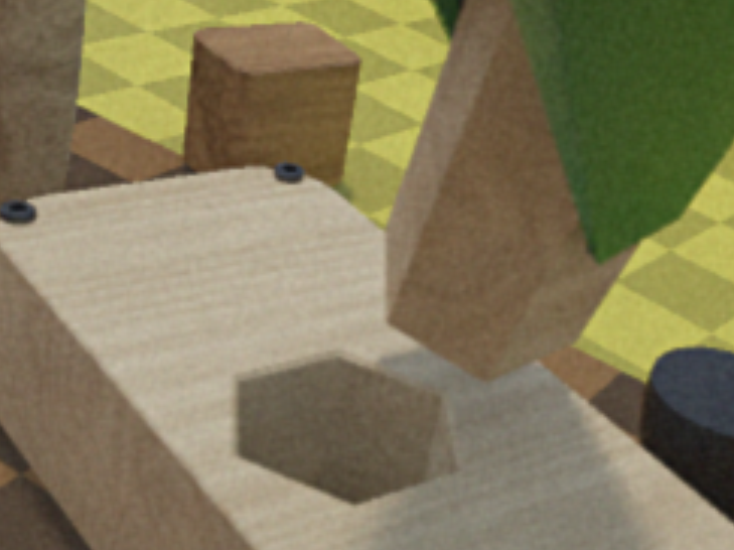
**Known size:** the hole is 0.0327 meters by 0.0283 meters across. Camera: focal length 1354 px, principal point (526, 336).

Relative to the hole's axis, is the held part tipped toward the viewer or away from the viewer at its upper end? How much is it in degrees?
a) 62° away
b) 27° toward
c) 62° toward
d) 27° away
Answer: b
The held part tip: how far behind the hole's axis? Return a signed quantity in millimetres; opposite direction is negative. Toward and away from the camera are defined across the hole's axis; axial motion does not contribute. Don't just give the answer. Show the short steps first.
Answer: Lower end at (479, 286), hole at (346, 421)
Gap along the axis ≈ 13.8 mm
Pushed straight in, it lands at (461, 368)
Its miss has a component of 74.5 px away from the viewer
Scale that way ≈ 4.11 px/mm
Offset = 74.5 / 4.11 = 18.1 mm
Final answer: 18.1
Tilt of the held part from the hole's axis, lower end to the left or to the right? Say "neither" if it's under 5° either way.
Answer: Left
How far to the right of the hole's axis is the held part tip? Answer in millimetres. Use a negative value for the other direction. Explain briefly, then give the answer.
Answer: Lower end at (479, 286), hole at (346, 421)
Gap along the axis ≈ 13.8 mm
Pushed straight in, it lands at (461, 368)
Its miss has a component of 101.2 px to the right
Scale that way ≈ 7.26 px/mm
Offset = 101.2 / 7.26 = 13.9 mm
Final answer: 13.9
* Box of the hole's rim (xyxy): [237, 354, 457, 497]
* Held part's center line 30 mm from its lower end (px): (542, 159)
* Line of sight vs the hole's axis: 54°
